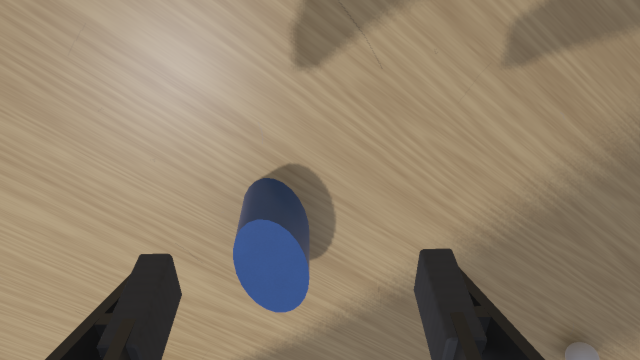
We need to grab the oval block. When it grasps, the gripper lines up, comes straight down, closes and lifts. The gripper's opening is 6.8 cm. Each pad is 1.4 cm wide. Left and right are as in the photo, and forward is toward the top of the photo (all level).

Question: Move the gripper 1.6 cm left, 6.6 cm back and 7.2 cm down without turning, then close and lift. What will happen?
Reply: It's held firmly, and lifts cleanly.

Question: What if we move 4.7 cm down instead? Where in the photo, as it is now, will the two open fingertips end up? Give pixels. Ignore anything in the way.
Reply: (209, 182) and (391, 179)

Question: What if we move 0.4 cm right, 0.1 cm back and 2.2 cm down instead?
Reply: (206, 226) and (413, 223)
